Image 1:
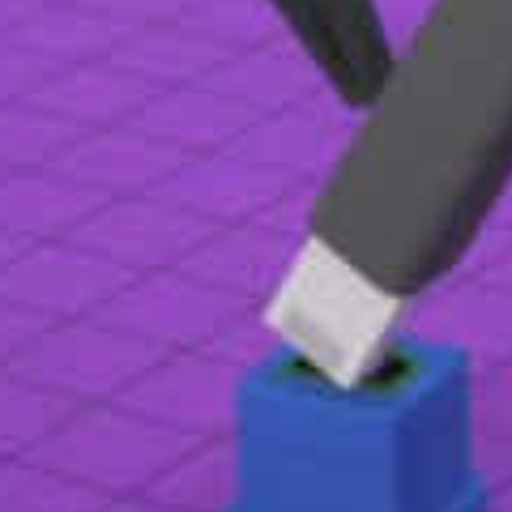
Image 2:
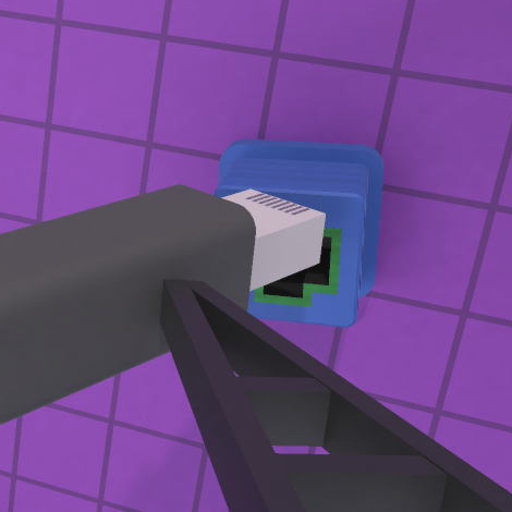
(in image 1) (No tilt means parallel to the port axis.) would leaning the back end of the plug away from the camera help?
yes
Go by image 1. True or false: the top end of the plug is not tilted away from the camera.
True
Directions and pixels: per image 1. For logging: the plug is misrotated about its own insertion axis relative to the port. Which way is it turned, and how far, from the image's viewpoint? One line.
clockwise 4 degrees
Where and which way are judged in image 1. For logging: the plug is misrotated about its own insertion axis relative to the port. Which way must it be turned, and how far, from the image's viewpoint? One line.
counterclockwise 4 degrees
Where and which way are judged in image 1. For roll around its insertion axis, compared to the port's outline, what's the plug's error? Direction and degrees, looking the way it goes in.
Clockwise 4°
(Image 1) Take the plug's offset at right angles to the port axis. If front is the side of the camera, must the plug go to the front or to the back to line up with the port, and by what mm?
To the back, 5 mm.
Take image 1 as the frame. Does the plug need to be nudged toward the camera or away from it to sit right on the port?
Away from it
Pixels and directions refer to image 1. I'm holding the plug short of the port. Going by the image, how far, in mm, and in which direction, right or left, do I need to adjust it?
3 mm, right
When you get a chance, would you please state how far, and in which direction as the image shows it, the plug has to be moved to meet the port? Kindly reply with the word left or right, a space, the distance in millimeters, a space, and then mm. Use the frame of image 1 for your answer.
right 3 mm
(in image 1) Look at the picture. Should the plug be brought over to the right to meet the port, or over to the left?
right
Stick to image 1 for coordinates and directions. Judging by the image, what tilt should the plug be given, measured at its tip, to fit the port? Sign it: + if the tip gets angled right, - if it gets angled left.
26°
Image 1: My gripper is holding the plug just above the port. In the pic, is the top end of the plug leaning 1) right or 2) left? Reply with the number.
1
